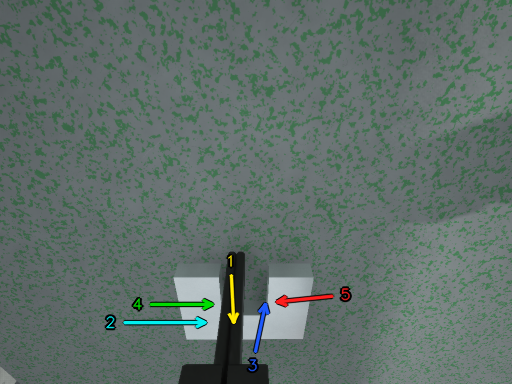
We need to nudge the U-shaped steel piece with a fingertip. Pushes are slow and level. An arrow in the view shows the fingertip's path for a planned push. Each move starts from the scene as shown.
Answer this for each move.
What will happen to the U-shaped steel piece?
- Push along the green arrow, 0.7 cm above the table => It slides along with almost no turn.
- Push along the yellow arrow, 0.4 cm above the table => It slides, and turns counterclockwise by about 20° (seen from above).
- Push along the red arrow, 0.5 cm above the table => It slides along with almost no turn.
